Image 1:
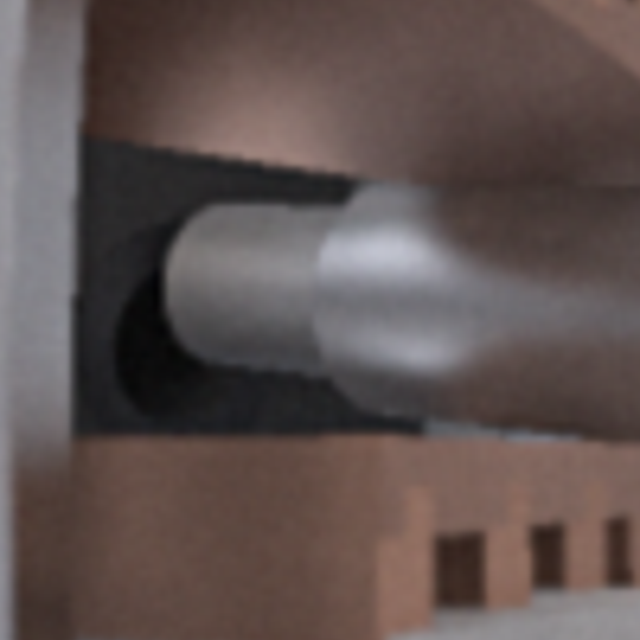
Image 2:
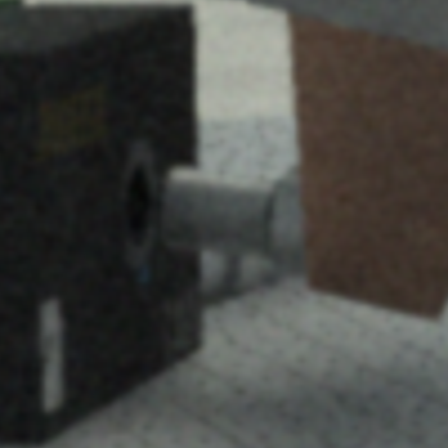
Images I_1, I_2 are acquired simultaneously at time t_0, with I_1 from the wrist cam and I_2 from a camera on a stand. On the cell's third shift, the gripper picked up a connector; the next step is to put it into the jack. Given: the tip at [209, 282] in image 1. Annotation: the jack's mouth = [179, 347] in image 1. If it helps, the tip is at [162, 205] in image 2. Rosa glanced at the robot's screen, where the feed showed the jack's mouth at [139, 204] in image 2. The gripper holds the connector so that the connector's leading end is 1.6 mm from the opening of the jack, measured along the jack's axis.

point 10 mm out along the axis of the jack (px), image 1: [291, 353]
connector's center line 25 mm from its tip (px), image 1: [570, 310]
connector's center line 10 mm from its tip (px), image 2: [251, 216]
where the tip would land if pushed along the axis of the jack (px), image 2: [148, 205]
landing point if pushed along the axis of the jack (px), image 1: [192, 282]
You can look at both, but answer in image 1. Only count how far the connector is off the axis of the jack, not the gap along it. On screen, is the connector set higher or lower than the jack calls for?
higher
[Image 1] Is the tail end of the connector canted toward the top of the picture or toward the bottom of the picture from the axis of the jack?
down
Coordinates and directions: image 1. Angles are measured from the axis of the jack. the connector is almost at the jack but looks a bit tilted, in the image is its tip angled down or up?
its tip is angled up.
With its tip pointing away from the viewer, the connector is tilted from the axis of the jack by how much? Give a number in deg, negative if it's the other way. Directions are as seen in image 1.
-6.0
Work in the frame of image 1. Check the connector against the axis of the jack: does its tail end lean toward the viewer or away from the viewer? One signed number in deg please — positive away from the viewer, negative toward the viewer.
6.0
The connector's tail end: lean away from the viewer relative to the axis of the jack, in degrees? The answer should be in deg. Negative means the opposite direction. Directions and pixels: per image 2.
-1.2
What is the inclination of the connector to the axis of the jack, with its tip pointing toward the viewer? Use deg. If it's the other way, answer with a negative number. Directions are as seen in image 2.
-1.2
